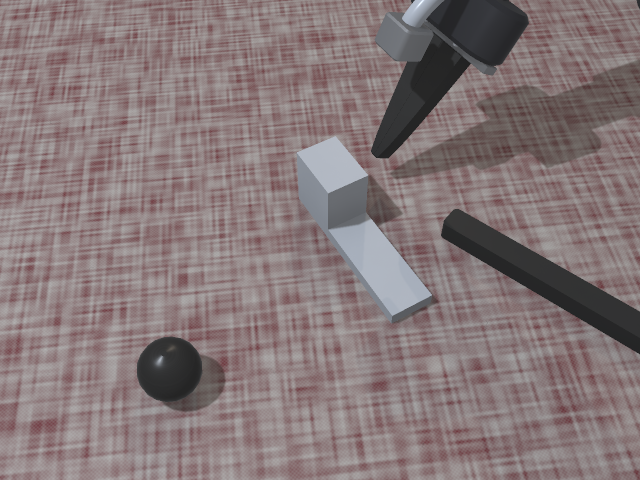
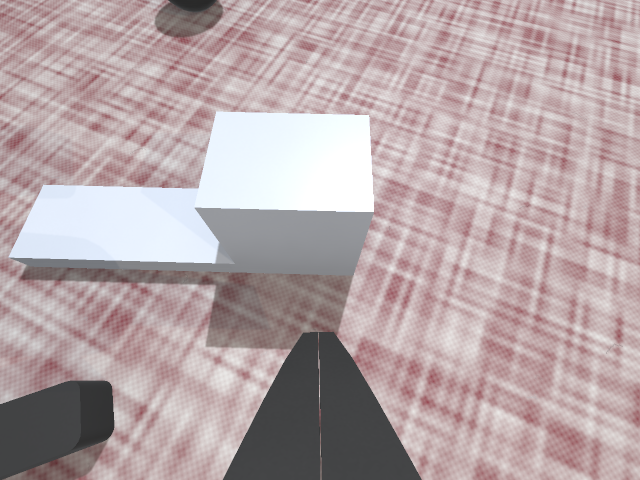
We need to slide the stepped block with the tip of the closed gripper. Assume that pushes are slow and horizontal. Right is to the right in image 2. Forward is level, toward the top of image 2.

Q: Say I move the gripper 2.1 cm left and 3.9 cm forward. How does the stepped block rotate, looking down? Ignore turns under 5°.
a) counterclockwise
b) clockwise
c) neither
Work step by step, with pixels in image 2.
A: The push goes from (318, 351) to (259, 234).
In image 2, it goes mostly up.
The center of mass is at (247, 212). Projected to the push's height, it's at (244, 205).
The push's line passes through the center of mass.
Pushing up, through the center of mass, slides it with almost no turn.
Answer: c

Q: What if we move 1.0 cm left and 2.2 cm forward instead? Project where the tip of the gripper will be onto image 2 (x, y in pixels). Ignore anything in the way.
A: (287, 281)
